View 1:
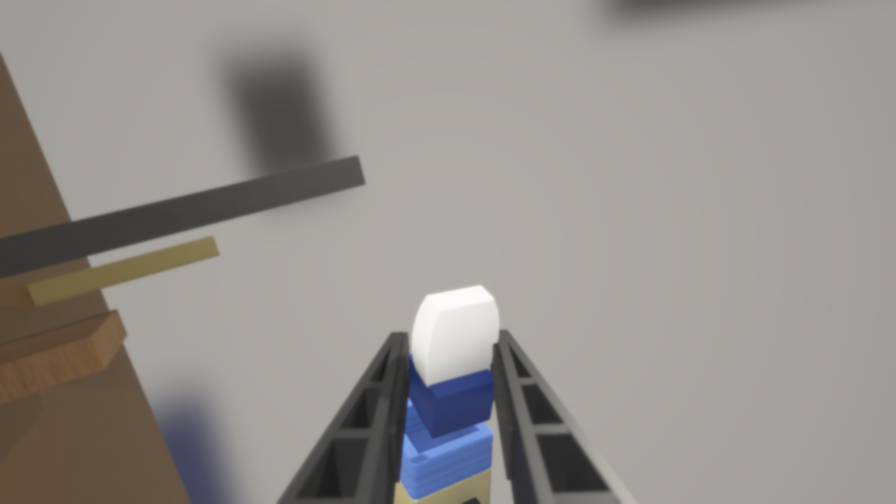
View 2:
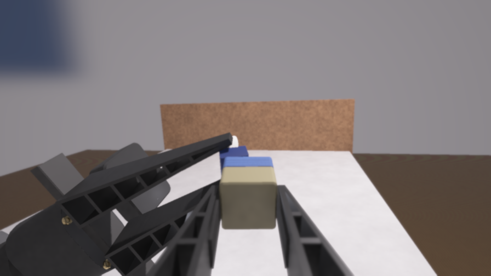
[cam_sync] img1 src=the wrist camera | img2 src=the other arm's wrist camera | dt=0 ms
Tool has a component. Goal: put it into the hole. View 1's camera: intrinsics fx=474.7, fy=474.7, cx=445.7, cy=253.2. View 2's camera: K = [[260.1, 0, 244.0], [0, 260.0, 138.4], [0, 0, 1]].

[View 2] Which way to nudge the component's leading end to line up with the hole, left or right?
Right
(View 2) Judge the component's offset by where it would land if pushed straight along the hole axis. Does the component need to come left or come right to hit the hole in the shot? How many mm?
Right, 6.5 mm
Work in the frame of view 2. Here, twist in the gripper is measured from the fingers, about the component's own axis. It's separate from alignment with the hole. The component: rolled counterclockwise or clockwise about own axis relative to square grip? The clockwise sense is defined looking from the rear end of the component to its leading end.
Counterclockwise
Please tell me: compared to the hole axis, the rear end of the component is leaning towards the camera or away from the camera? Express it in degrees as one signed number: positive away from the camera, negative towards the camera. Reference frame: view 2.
-0.8
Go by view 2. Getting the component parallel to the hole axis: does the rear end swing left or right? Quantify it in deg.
8.7° right
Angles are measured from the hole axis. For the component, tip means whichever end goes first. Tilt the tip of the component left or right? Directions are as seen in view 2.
Left
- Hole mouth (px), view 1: (433, 420)
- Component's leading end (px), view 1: (446, 407)
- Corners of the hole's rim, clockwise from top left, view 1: (391, 412), (446, 393), (478, 430), (418, 453)
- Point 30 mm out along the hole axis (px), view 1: (433, 311)
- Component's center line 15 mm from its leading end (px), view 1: (453, 356)
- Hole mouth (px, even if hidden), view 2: (248, 177)
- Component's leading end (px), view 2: (235, 169)
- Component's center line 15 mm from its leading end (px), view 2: (232, 156)
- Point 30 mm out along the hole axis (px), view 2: (248, 152)
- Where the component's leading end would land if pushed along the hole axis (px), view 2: (234, 177)
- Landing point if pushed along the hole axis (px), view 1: (446, 437)
